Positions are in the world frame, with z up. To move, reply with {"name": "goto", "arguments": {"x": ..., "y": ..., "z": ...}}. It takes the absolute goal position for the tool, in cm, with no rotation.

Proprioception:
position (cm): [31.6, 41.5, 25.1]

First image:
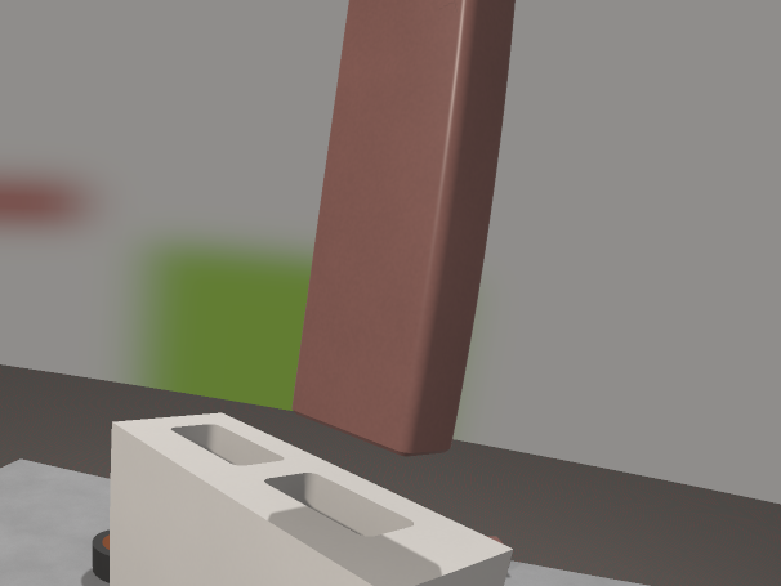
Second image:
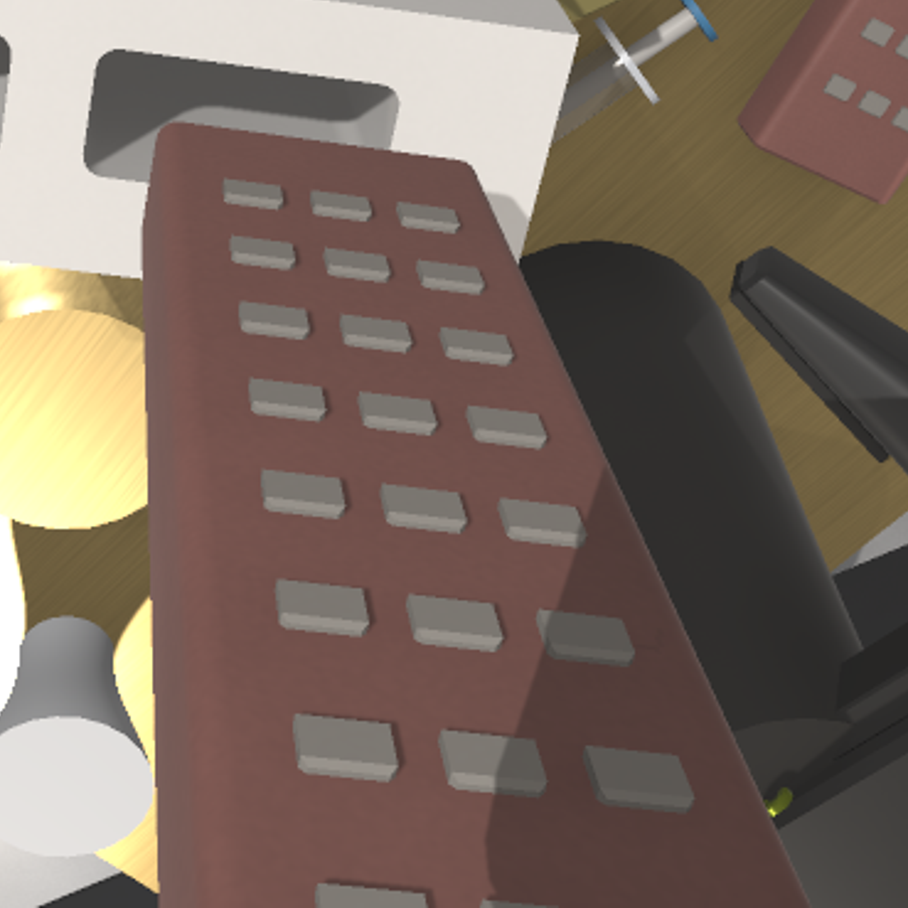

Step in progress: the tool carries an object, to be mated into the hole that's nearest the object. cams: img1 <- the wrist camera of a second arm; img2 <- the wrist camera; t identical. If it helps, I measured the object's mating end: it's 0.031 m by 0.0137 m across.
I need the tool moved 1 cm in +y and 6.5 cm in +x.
{"name": "goto", "arguments": {"x": 38.1, "y": 42.5, "z": 25.1}}
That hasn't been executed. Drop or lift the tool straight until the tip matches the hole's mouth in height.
{"name": "goto", "arguments": {"x": 31.6, "y": 41.5, "z": 23.5}}
